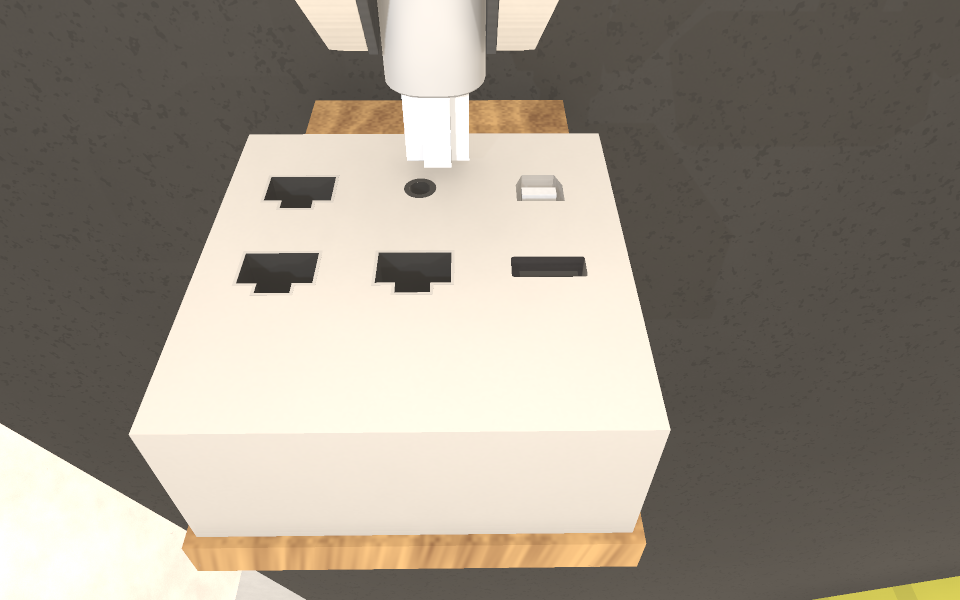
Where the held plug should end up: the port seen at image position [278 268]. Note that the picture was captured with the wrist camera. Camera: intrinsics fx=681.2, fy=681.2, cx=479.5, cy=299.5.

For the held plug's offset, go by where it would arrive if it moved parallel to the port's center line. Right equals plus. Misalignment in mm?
30.6 mm
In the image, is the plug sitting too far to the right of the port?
Yes
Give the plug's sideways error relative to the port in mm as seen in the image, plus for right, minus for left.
+30.6 mm
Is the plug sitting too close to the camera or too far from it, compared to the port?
Too far
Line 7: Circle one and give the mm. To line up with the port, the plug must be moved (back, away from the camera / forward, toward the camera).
Forward, toward the camera, 23.1 mm
